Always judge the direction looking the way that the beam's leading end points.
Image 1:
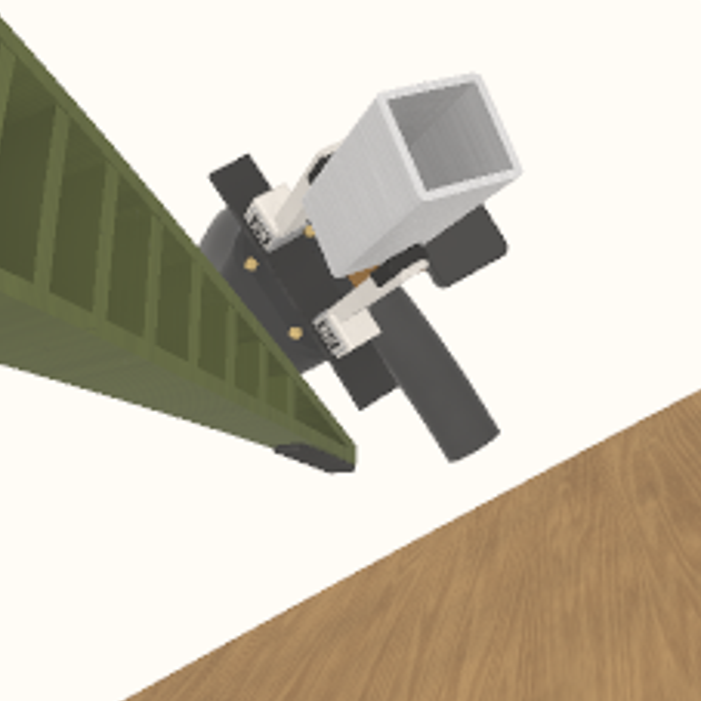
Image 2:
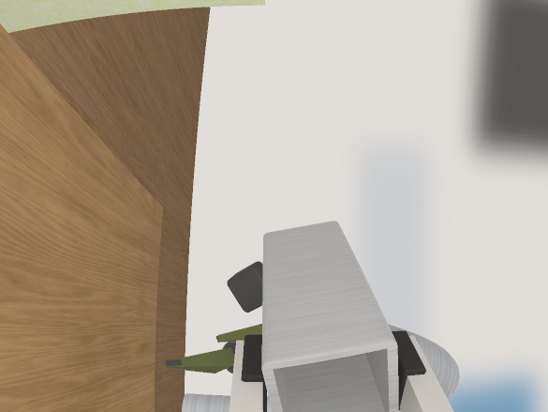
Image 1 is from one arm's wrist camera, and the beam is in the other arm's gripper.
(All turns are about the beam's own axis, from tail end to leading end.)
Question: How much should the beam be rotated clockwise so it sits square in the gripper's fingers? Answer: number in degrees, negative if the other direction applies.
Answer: 11
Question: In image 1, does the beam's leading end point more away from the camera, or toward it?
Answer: toward
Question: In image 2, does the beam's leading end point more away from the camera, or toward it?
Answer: away
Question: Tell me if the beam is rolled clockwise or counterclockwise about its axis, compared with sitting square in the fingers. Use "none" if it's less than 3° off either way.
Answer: counterclockwise
